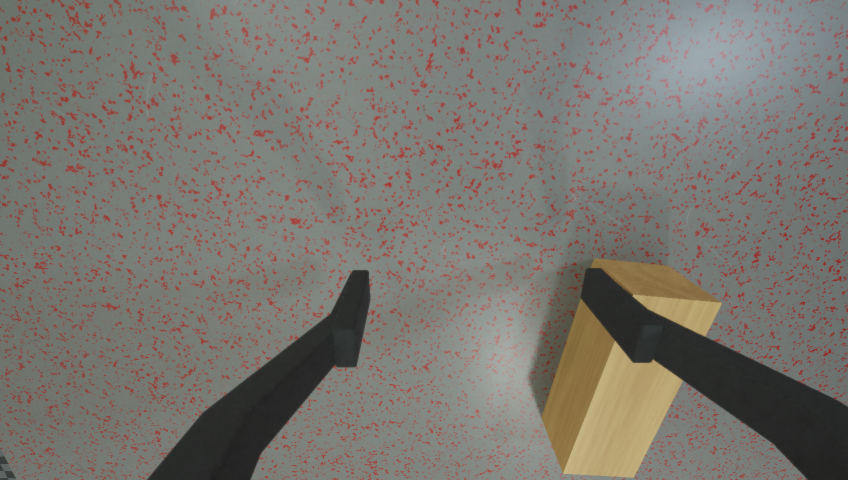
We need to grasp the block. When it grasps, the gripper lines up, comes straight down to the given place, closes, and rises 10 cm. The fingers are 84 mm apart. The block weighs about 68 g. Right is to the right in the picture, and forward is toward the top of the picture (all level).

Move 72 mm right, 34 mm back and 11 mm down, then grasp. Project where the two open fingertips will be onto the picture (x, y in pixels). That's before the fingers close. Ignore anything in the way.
[533, 336] and [712, 334]

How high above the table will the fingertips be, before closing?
12 mm

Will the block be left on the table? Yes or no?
No

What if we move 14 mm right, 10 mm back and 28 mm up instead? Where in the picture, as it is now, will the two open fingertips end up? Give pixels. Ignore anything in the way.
[404, 351] and [654, 348]

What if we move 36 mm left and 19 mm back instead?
[285, 327] and [489, 325]
